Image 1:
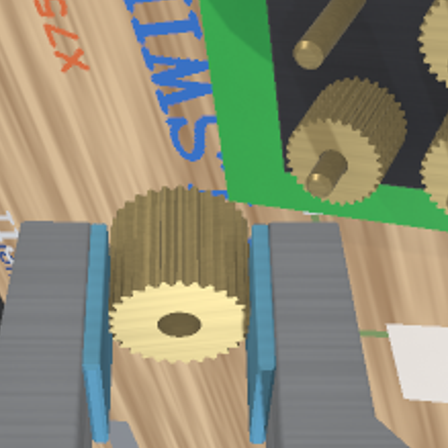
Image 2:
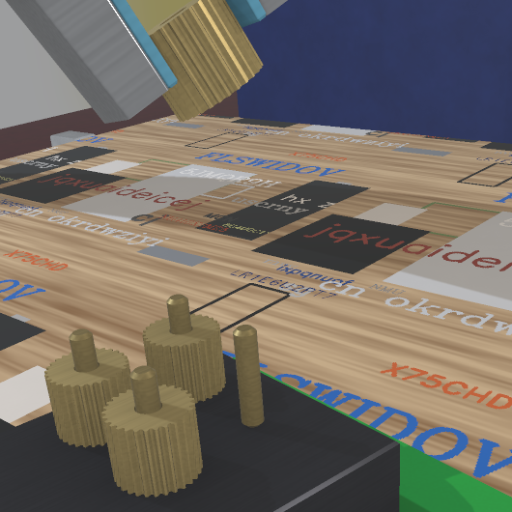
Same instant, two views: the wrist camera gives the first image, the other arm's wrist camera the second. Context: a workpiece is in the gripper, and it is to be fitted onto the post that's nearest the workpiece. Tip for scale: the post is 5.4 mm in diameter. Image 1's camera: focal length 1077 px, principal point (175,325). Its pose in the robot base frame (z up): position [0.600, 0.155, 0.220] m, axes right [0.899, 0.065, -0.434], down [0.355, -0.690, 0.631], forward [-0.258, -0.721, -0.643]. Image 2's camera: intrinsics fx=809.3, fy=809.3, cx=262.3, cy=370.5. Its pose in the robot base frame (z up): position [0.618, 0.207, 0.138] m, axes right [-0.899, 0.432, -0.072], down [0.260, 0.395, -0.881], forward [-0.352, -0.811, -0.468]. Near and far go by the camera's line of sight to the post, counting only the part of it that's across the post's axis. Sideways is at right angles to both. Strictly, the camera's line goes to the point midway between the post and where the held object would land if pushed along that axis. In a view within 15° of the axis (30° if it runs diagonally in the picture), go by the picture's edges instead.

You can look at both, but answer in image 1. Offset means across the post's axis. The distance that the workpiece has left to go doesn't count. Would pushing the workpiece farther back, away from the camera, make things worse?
Yes
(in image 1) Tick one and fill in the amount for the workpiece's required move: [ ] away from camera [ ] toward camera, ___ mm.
Toward camera, 1 mm
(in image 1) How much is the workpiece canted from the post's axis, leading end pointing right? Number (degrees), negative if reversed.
-28
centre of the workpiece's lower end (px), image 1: (179,230)
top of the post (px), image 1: (306,57)
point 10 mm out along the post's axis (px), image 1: (284,86)
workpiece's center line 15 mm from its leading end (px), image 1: (179,317)
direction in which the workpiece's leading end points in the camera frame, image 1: [0.00, -0.83, 0.56]
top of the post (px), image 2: (244,327)
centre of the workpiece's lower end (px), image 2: (220,92)
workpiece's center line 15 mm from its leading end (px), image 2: (176,21)
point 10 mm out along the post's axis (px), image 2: (240,286)
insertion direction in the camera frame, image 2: [0.07, 0.88, 0.47]
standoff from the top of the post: 50 mm
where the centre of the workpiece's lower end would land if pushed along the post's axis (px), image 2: (242,326)
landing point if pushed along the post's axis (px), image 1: (305,63)
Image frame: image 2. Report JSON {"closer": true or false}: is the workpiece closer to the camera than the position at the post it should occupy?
{"closer": false}
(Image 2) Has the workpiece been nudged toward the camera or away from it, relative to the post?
Away from it
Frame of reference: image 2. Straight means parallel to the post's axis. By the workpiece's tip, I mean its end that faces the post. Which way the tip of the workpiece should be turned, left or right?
It should be turned to the left.
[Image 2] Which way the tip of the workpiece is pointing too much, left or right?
It points too much to the right.
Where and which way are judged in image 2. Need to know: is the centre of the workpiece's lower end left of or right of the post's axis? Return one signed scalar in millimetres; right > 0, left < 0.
0
